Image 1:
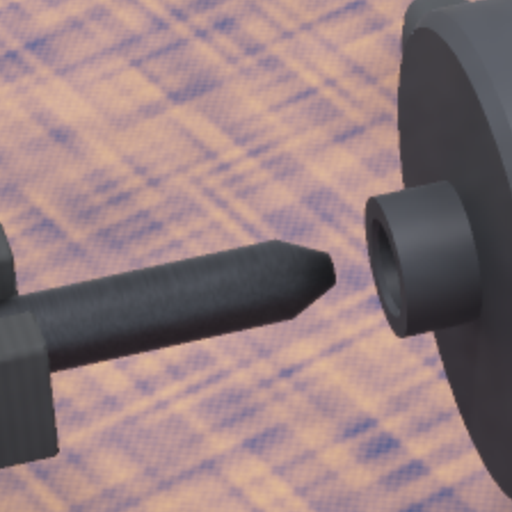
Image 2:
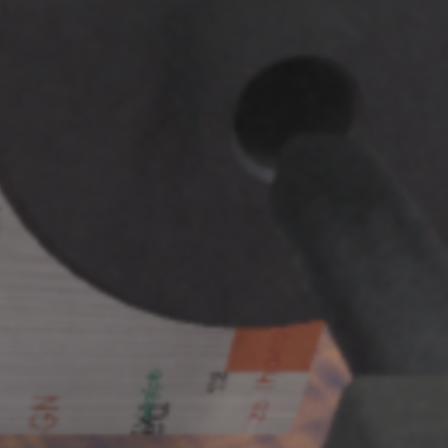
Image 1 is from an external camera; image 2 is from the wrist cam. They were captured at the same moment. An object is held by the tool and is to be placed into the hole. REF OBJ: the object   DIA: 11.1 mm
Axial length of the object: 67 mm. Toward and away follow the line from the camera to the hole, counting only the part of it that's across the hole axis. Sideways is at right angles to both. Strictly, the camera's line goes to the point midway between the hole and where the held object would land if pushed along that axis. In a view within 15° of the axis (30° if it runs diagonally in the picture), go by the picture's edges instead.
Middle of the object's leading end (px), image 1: (331, 268)
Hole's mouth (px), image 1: (385, 267)
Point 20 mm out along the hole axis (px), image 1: (243, 299)
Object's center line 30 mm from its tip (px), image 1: (116, 316)
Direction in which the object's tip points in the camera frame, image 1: [0.96, -0.21, 0.18]
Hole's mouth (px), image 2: (297, 121)
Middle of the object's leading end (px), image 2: (304, 154)
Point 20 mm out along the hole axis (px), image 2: (374, 238)
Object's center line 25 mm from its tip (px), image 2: (409, 326)
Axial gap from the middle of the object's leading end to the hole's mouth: 7.1 mm
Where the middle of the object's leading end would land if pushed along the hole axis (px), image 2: (279, 117)
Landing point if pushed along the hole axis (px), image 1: (381, 257)
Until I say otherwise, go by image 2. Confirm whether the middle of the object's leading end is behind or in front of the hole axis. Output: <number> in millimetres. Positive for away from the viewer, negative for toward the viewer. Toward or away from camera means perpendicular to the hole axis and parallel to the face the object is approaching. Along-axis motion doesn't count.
-1.4
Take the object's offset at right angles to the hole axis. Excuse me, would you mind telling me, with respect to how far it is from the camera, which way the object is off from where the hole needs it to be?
Too near the camera
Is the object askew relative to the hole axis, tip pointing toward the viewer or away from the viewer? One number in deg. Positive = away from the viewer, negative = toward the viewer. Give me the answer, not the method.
0
